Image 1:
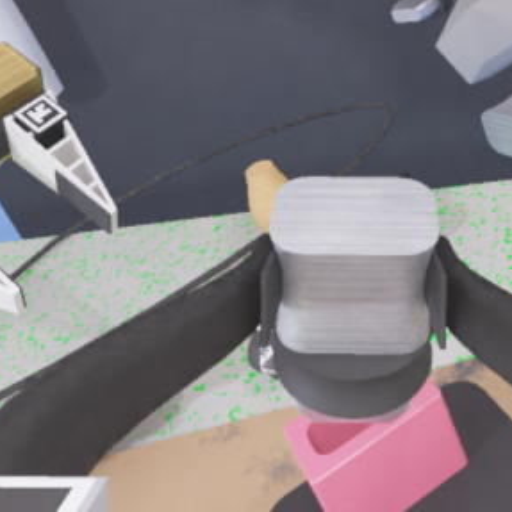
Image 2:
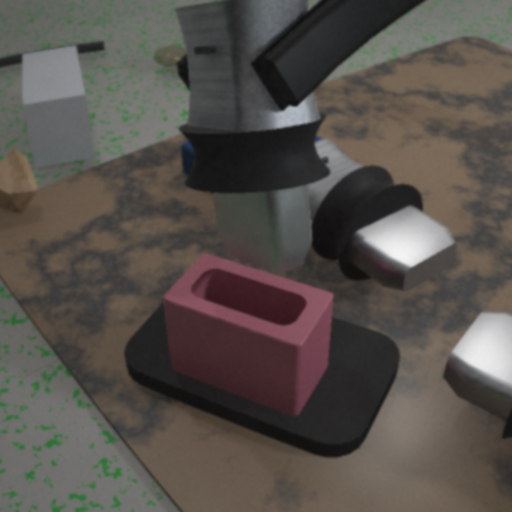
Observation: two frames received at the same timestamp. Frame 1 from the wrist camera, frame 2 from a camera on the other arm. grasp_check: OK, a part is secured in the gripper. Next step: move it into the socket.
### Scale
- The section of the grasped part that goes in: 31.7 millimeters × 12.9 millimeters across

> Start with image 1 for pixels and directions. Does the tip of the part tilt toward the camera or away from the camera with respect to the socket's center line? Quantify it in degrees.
15° away
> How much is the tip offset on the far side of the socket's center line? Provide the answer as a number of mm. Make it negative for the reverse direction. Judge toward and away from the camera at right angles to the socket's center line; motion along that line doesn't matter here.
-6.4
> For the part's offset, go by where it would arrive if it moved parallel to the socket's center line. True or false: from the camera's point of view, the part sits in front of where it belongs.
True
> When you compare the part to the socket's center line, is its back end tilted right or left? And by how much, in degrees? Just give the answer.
15° right
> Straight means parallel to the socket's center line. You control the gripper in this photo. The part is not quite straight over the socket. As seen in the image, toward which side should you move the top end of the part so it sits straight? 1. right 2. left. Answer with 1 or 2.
2
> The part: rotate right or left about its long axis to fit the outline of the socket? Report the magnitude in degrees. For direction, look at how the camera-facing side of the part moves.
28° right
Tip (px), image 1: (352, 405)
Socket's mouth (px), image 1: (360, 410)
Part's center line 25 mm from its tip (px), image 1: (352, 344)
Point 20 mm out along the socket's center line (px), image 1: (336, 359)
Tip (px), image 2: (264, 258)
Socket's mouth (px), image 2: (248, 295)
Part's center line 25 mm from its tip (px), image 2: (256, 168)
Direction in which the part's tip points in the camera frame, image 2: [0.10, 0.95, 0.29]
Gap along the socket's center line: 9.4 mm
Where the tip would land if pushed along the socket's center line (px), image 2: (264, 284)
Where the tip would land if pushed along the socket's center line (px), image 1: (363, 429)
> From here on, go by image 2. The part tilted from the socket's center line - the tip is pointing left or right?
Right
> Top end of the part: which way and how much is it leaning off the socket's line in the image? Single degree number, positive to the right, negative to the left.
-5°
